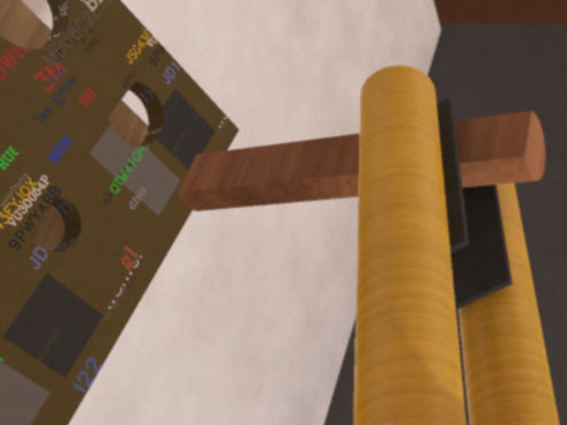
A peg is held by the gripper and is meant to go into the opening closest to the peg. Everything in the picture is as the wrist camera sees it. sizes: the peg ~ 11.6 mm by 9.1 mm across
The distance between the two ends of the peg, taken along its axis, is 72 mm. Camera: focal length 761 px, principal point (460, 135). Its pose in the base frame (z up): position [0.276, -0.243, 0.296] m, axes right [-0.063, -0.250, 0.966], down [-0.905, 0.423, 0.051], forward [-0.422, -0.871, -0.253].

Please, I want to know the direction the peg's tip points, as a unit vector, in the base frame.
[-0.21, -0.08, -0.97]
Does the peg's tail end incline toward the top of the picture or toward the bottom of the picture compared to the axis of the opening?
down
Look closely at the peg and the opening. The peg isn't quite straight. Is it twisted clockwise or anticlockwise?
anticlockwise
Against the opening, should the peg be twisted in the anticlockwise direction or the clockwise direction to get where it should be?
clockwise
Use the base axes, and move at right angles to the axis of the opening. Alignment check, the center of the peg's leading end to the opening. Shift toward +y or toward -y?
+y
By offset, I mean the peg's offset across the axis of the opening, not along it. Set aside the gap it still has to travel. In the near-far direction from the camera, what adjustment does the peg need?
Move it nearer the camera.
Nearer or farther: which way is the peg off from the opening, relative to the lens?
Farther
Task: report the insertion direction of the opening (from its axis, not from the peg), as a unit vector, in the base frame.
[-0.31, -0.12, -0.94]
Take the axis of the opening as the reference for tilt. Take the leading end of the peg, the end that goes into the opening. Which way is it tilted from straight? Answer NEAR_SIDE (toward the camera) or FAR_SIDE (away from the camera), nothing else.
NEAR_SIDE
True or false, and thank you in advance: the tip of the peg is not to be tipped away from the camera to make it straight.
False
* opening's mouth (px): (56, 224)
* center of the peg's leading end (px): (197, 182)
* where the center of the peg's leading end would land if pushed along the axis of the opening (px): (64, 212)
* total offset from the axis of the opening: 3.4 mm
